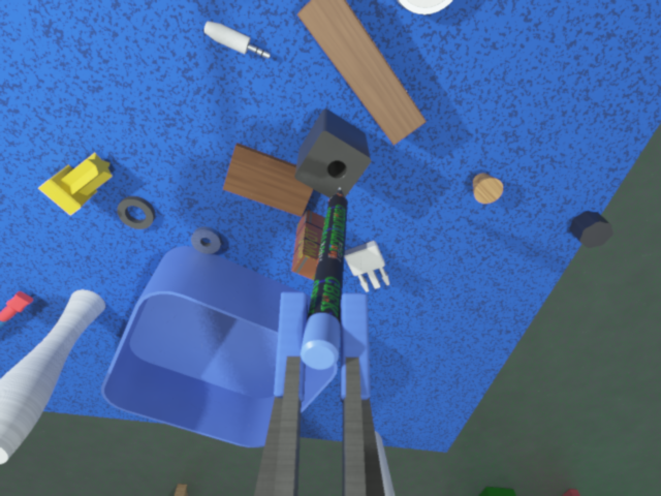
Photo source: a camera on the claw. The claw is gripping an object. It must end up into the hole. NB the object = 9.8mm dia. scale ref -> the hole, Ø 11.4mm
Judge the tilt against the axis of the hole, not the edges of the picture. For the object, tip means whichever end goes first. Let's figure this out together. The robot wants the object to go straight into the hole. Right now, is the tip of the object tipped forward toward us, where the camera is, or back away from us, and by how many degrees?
Back away from us, 8 degrees.
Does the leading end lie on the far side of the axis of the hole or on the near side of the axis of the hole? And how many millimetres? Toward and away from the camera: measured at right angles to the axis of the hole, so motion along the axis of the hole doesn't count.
1.8 mm to the far side
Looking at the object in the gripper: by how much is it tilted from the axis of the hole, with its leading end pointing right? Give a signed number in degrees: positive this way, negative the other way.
3
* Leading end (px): (339, 188)
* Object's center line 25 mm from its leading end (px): (338, 204)
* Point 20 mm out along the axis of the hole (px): (337, 184)
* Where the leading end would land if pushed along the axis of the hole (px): (339, 172)
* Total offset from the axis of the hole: 2.1 mm
